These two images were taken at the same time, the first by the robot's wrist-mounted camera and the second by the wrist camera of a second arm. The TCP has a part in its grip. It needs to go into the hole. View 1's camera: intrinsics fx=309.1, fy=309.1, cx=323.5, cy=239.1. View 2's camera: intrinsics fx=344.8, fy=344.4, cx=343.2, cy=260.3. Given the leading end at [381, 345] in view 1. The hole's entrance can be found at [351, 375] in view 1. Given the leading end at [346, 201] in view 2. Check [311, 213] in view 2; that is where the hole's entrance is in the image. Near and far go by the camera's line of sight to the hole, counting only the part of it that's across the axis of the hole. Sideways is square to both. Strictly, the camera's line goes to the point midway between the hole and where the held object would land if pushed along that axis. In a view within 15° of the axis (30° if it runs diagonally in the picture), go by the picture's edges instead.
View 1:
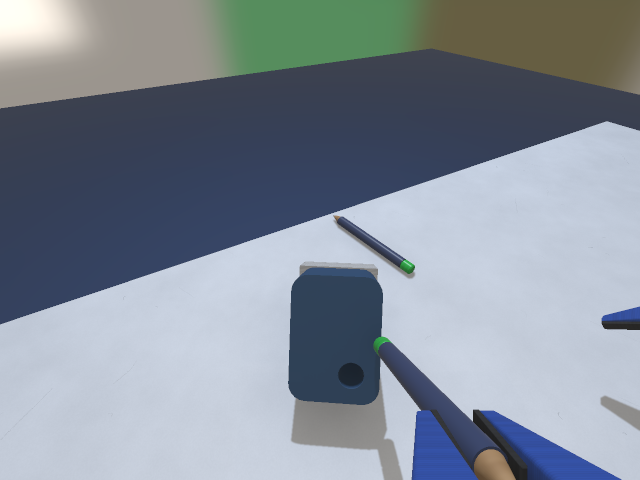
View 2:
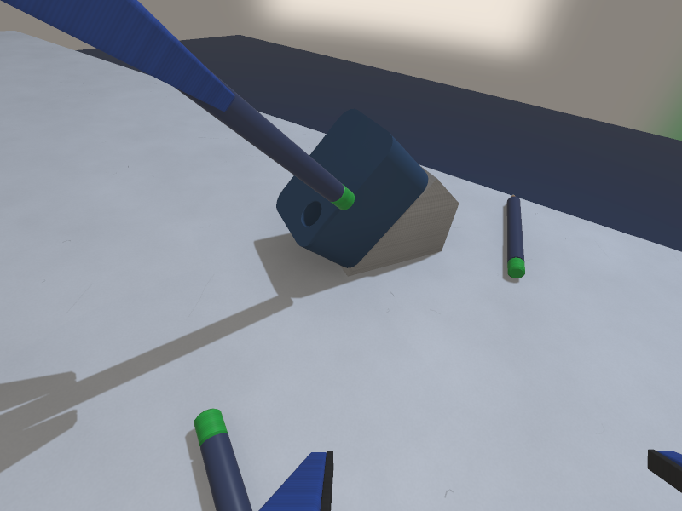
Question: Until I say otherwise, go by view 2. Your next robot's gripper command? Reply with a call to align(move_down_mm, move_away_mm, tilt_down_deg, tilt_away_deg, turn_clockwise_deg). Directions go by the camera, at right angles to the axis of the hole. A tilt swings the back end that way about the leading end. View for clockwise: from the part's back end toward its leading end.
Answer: align(13.6, 18.1, 1, 9, 0)
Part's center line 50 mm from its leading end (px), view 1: [421, 389]
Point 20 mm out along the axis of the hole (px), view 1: [352, 396]
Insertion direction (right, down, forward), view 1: [0.07, -0.02, 1.00]
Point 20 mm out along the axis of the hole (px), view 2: [279, 195]
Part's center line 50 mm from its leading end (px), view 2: [269, 139]
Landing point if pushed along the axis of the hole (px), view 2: [347, 202]
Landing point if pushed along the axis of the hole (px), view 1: [381, 344]
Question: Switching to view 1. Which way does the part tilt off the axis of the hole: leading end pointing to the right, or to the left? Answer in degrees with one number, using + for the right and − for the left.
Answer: -9.3
